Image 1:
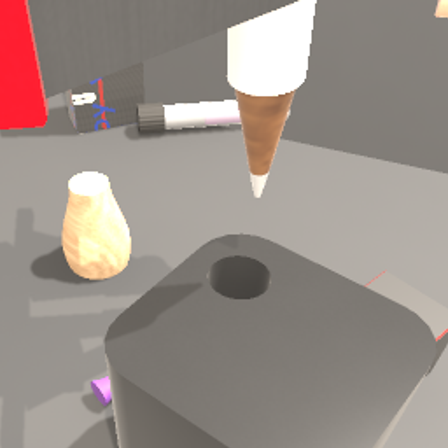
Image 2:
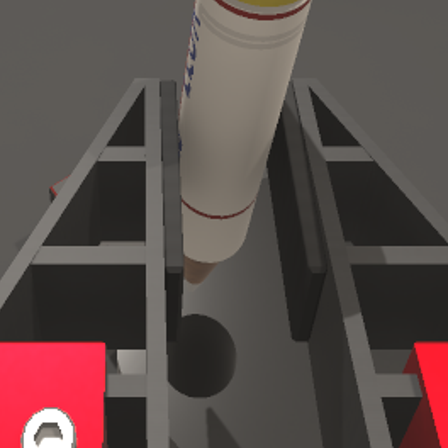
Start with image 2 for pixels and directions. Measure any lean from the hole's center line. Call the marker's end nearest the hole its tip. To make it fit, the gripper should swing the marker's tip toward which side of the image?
Right

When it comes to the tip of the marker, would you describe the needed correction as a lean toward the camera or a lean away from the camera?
Toward

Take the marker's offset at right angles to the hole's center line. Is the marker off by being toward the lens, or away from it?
Away from the lens, 2 mm.

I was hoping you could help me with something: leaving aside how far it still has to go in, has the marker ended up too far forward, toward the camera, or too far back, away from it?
back

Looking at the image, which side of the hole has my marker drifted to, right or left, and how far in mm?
Left, 2 mm

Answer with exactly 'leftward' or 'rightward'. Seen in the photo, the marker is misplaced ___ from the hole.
leftward
